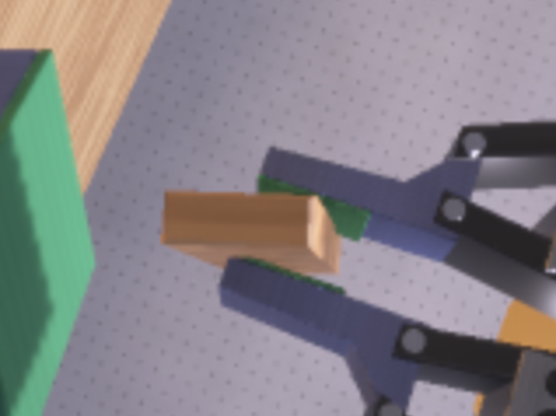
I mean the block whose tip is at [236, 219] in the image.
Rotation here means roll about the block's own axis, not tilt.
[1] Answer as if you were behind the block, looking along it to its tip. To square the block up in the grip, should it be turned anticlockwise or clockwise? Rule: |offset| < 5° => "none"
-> anticlockwise

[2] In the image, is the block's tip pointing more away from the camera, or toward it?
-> toward

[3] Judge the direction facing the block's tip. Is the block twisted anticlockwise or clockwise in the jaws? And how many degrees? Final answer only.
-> anticlockwise, 14.8°

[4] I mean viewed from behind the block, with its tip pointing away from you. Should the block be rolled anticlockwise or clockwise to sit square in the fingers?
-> anticlockwise
